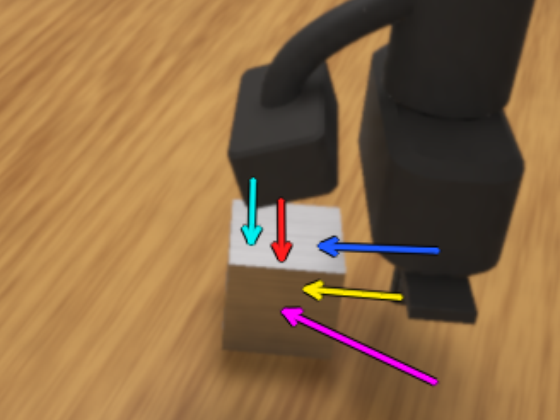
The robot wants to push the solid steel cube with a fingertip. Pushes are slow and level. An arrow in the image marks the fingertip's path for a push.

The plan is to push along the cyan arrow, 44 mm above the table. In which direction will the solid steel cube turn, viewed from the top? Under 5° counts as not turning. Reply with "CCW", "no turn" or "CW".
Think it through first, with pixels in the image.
The push goes from [253, 180] to [251, 241].
In the image, it goes mostly down.
The center of mass is at [281, 278]. Projected to the push's height, it's at [285, 242].
The push's line passes left of the center of mass.
Pushing down, left of the center of mass, turns it counterclockwise.
Answer: CCW
